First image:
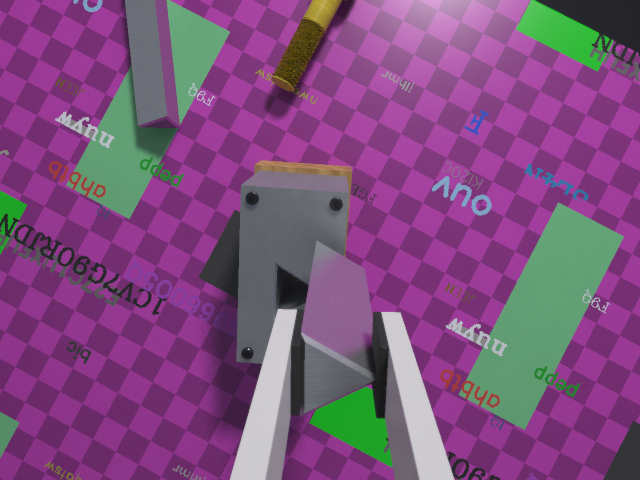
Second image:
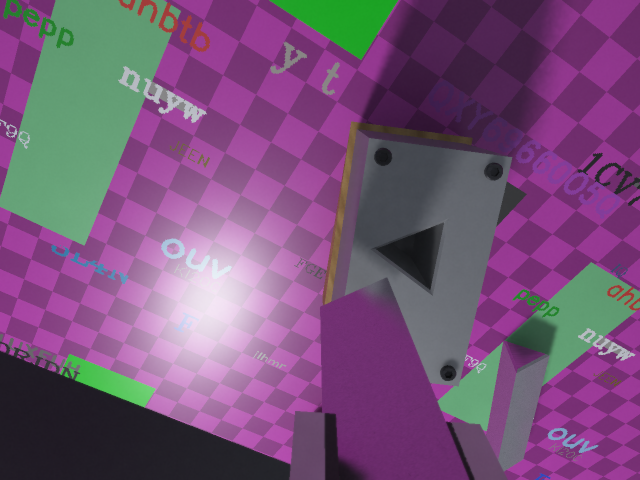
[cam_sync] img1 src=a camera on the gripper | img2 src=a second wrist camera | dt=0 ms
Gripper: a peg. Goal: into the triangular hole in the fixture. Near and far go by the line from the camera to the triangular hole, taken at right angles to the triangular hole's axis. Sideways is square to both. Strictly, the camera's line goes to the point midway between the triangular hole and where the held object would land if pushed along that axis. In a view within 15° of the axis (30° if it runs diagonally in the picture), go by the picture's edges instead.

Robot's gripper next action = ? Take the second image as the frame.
Turn the peg 3° clockwise, as seen from its rear end. Move the peg 24.9 mm right and 6.7 mm toward the camera. Then slide it straight in.
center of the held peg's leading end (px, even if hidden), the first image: (332, 267)
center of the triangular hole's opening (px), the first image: (291, 293)
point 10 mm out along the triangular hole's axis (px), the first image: (289, 301)
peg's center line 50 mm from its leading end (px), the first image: (330, 311)
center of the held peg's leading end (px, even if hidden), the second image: (361, 308)
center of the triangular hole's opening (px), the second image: (417, 255)
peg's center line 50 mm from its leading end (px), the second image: (379, 389)
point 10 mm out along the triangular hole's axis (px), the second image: (422, 263)
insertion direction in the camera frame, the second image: [0.00, -0.27, 0.96]
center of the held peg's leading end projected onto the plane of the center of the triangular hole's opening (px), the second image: (359, 296)
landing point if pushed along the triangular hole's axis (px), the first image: (332, 259)
